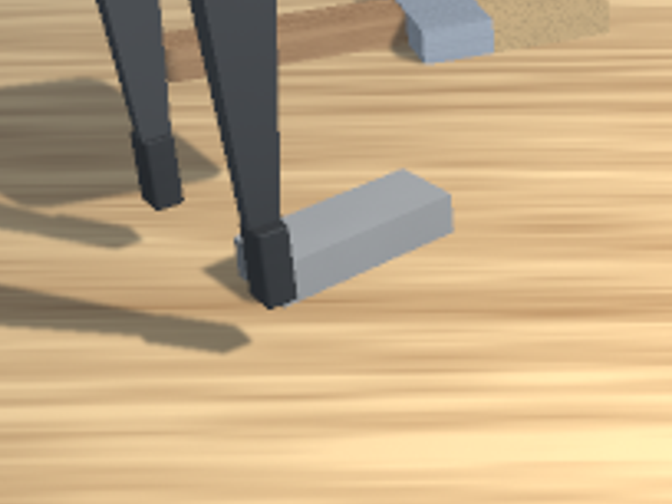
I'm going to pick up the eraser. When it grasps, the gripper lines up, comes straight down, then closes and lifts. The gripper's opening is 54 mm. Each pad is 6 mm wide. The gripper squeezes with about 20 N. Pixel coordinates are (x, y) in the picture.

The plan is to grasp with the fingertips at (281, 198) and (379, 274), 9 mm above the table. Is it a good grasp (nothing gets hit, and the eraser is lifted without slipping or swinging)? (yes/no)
yes
